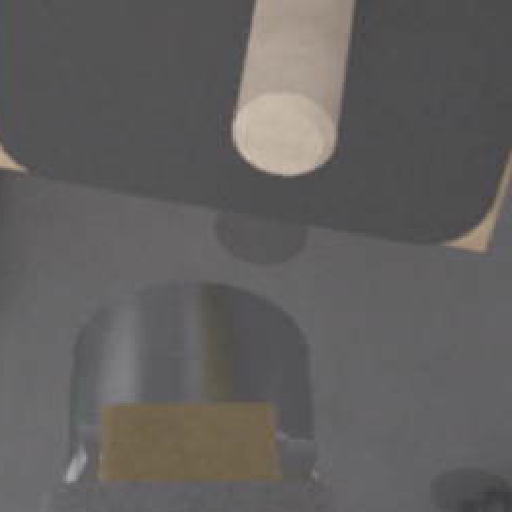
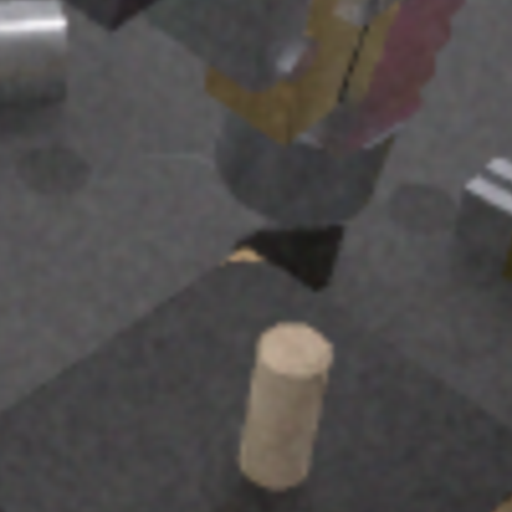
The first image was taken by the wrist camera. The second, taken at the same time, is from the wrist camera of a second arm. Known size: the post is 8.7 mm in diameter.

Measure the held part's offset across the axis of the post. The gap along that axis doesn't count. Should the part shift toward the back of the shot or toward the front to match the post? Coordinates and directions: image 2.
Toward the front
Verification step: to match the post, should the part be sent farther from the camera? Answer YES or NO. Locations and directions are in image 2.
NO
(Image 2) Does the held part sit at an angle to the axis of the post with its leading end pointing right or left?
left
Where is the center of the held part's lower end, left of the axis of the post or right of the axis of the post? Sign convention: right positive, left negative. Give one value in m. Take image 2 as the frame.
-0.0038
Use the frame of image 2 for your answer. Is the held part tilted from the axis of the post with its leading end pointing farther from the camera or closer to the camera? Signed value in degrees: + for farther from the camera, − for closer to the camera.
3
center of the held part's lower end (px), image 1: x=191, y=365
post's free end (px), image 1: x=282, y=142
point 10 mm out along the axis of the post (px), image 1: x=269, y=227
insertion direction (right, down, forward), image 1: [0.14, -0.84, 0.52]
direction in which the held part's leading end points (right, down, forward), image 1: [0.00, -0.84, 0.54]
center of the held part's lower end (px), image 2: x=293, y=167
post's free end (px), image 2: x=296, y=344
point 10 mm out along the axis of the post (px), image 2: x=307, y=283
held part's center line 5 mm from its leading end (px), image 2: x=305, y=135
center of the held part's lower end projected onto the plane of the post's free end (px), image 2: x=265, y=328
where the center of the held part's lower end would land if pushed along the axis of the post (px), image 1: x=232, y=140
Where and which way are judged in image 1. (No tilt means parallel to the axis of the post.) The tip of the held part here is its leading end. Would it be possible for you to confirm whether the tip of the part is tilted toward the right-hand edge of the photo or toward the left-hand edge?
It is tilted toward the left-hand edge.
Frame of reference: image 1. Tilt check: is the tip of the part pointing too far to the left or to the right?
left
